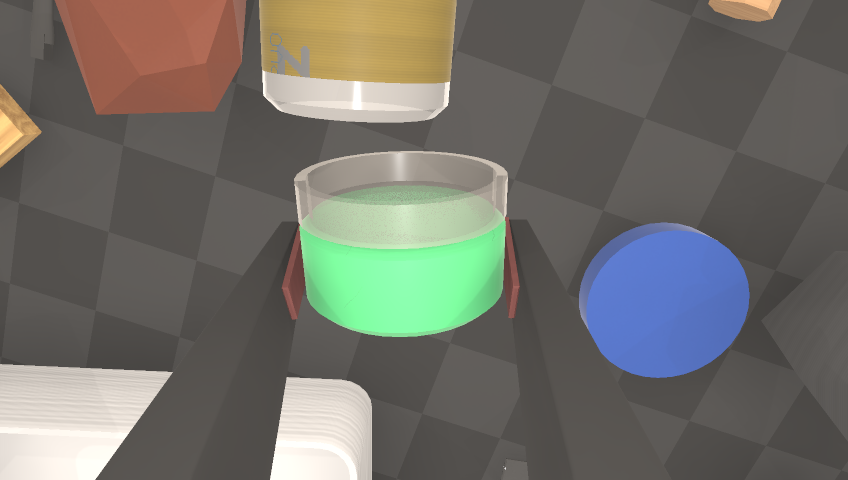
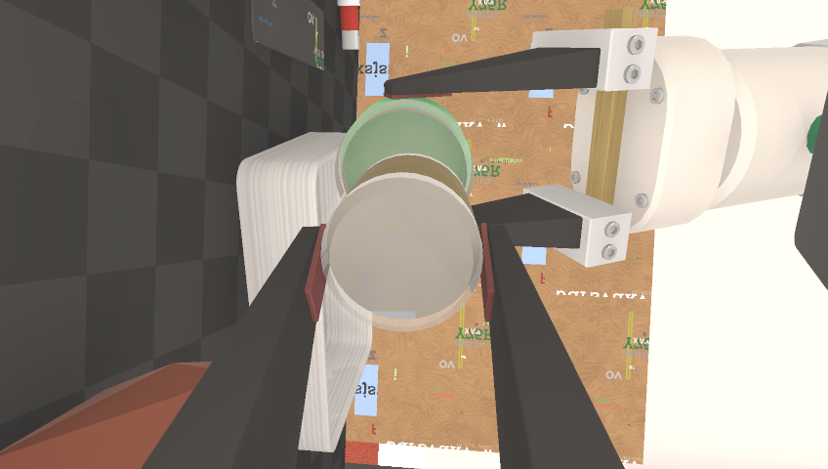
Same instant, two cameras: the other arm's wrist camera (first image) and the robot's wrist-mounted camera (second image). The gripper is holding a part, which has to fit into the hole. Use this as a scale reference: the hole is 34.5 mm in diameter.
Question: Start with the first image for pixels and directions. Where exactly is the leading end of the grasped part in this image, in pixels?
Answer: (357, 110)
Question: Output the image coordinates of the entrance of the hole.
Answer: (401, 173)
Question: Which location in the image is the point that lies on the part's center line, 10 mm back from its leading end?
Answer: (358, 48)
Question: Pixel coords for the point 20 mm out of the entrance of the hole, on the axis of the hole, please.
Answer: (397, 56)
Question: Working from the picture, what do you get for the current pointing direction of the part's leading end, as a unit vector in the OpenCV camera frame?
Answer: [-0.06, 0.93, 0.36]
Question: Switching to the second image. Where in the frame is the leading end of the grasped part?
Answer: (409, 212)
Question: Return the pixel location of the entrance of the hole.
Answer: (404, 174)
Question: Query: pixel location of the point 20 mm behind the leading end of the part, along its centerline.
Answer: (406, 233)
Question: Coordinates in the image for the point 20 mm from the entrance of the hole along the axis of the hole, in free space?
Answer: (401, 194)
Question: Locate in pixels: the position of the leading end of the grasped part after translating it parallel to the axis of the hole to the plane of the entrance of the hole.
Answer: (410, 199)
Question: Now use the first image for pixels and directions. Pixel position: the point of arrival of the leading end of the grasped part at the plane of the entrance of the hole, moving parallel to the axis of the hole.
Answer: (361, 175)
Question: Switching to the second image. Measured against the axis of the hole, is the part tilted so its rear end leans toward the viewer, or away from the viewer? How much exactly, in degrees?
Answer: 4° toward
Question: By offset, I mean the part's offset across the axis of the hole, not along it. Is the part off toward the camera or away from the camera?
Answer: away from the camera
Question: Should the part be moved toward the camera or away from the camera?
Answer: toward the camera
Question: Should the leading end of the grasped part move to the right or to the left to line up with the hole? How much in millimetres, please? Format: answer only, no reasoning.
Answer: 2.4 mm left
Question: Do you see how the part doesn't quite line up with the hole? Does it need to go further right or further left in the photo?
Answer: It needs to go further left.
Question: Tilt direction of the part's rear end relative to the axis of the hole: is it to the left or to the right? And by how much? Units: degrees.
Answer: 2° left
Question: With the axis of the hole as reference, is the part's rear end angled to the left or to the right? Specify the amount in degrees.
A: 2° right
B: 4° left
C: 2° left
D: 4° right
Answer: C
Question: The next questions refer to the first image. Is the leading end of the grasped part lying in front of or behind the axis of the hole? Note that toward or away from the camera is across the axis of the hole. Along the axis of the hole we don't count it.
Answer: In front
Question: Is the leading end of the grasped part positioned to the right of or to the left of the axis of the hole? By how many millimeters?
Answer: 7.3 mm left
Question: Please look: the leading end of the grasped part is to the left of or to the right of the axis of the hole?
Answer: Left
